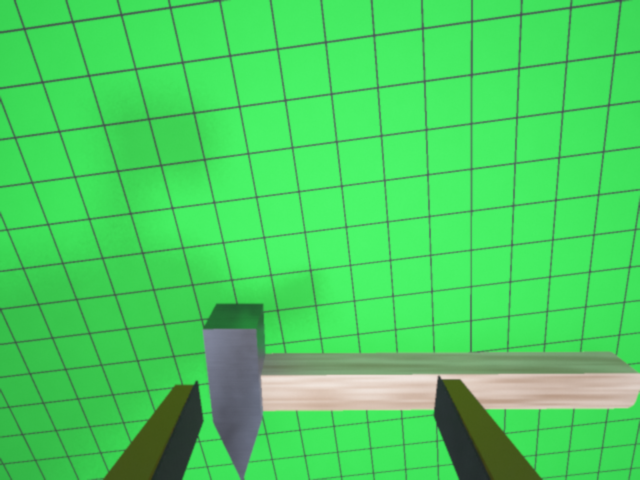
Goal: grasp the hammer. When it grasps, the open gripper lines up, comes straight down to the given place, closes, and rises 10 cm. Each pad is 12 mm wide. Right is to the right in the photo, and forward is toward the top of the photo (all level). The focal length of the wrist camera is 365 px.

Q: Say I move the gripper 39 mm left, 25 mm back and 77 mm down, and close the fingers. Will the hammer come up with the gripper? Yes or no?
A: Yes

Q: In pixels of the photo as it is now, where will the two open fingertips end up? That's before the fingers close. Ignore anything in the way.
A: (171, 324) and (294, 321)
